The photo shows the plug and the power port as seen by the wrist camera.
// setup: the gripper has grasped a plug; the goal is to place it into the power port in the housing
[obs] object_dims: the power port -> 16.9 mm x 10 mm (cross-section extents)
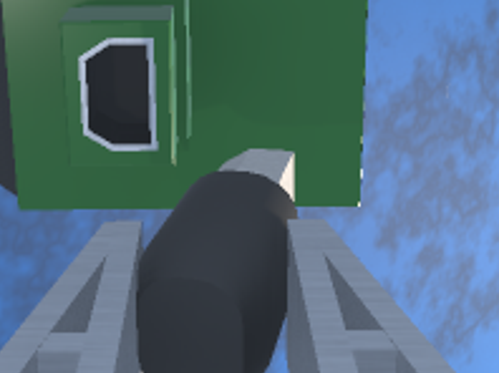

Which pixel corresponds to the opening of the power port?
(118, 95)
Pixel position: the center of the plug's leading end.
(258, 205)
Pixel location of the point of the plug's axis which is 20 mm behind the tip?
(224, 272)
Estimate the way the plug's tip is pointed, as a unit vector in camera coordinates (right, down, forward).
[0.25, -0.30, 0.92]
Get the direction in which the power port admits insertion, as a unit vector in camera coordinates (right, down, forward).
[0.01, -0.30, 0.95]
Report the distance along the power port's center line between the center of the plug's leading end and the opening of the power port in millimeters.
27 mm
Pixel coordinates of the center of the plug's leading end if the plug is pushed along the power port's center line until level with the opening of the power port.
(250, 141)
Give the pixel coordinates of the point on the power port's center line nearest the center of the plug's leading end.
(99, 150)
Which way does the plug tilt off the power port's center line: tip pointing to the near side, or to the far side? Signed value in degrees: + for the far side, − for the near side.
-2
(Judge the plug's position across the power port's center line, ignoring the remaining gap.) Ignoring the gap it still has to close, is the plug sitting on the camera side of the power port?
No
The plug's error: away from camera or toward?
Away from the camera.
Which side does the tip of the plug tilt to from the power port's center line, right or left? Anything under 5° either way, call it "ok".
right
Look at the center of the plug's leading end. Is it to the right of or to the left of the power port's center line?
right
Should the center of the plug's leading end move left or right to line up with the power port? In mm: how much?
22 mm left
